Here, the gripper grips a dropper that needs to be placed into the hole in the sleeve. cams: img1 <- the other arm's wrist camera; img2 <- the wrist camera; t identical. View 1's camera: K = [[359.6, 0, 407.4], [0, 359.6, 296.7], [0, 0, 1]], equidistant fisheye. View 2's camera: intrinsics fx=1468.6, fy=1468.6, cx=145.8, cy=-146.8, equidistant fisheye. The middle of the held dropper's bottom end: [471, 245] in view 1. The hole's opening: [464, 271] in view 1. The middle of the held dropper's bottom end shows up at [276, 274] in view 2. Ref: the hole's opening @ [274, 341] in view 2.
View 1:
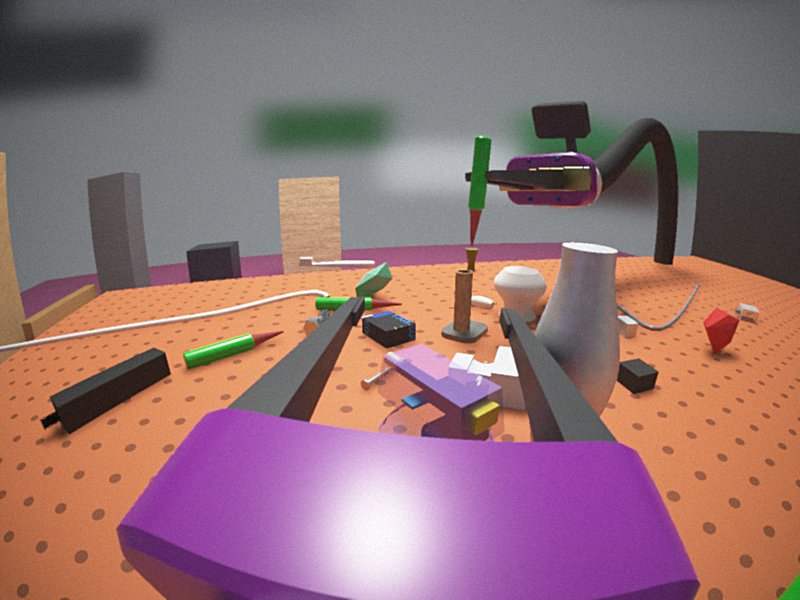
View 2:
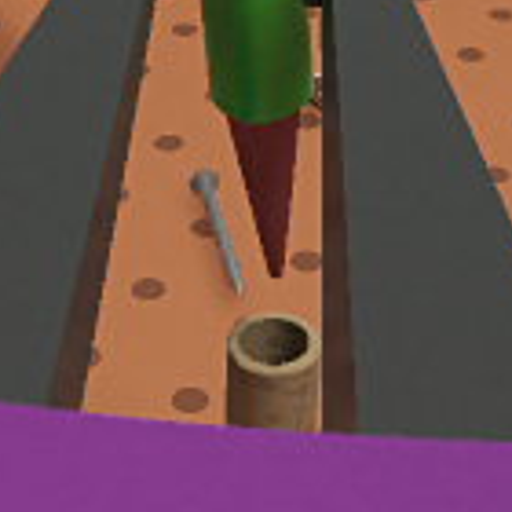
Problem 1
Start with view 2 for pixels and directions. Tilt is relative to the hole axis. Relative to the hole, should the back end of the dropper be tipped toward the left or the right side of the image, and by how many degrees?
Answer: Toward the right side, 4.6 degrees
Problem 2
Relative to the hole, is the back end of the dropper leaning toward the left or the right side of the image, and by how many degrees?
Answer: Toward the left side, 4.6 degrees
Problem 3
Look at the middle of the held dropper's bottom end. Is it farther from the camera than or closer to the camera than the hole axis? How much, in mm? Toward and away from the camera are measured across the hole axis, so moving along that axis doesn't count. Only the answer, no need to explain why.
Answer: closer, 8.3 mm
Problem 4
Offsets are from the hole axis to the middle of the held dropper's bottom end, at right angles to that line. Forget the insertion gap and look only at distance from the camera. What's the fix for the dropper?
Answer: Move it away from the camera.
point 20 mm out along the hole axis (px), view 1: [465, 247]
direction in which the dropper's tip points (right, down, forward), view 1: [-0.08, 0.94, 0.33]
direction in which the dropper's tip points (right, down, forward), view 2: [0.11, 0.90, 0.42]
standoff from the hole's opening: 20.2 mm
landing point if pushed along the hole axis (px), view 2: [272, 378]
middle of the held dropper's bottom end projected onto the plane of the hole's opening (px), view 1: [470, 269]
